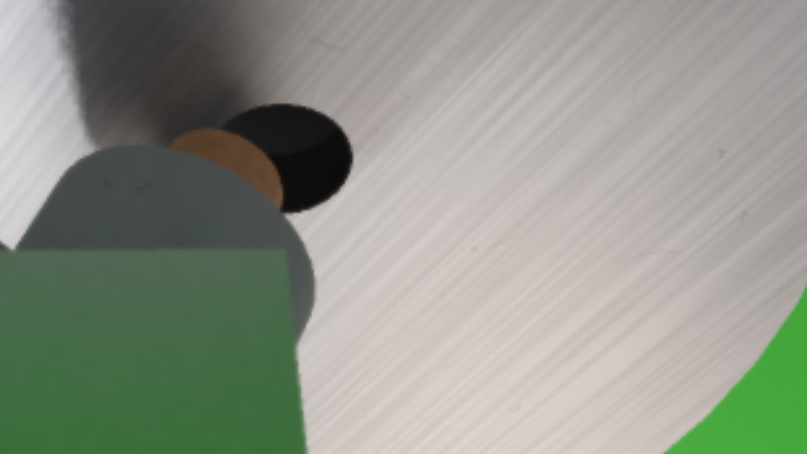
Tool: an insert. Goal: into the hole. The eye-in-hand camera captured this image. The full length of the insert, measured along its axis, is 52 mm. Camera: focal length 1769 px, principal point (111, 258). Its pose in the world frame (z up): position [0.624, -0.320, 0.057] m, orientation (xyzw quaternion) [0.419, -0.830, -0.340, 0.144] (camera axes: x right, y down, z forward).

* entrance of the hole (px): (279, 160)
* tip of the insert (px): (223, 177)
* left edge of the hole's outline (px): (207, 162)
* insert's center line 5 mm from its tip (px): (200, 218)
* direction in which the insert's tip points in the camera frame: [0.39, -0.66, 0.65]
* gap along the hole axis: 2 mm
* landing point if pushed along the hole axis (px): (223, 157)
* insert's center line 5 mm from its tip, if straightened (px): (223, 220)
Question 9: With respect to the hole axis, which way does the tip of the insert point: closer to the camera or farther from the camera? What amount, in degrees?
1° closer
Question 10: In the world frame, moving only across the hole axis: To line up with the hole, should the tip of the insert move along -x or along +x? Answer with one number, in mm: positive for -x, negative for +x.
+3
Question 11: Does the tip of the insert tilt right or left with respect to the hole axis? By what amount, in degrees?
20° right
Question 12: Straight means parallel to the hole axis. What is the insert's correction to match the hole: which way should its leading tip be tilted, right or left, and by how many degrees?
Left, 20 degrees
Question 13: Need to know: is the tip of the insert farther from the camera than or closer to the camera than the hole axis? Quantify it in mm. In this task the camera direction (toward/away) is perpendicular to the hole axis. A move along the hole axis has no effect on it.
1 mm closer
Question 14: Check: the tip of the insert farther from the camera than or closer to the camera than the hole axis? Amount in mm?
1 mm closer
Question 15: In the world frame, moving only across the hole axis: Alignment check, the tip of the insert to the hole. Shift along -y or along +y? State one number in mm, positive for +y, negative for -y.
-3
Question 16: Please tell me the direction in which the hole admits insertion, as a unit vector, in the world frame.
[0.00, 0.00, -1.00]
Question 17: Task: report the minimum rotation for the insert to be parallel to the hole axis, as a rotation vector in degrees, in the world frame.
[17, -11, 0]
